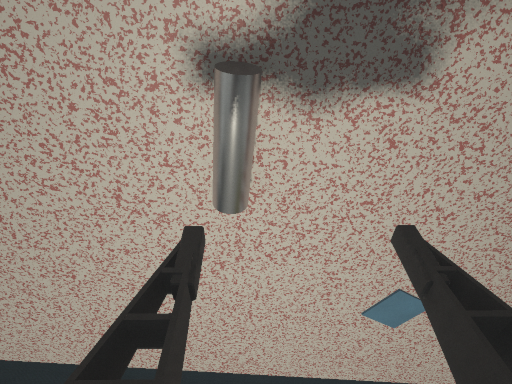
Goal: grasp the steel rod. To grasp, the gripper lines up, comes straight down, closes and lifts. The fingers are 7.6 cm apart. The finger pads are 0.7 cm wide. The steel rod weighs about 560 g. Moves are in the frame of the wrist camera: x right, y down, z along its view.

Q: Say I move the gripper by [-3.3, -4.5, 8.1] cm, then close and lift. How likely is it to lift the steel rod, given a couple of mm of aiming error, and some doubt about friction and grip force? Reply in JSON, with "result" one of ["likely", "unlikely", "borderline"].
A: {"result": "unlikely"}

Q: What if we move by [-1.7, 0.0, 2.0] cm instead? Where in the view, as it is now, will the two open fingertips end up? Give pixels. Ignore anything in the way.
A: [174, 228] and [336, 227]

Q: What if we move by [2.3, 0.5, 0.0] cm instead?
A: [261, 246] and [448, 246]

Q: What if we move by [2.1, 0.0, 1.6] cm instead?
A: [256, 228] and [422, 228]

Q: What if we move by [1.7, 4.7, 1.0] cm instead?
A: [246, 339] and [419, 337]

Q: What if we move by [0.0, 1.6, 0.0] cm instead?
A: [204, 274] and [392, 272]

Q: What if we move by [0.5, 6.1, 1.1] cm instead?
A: [220, 370] and [393, 368]
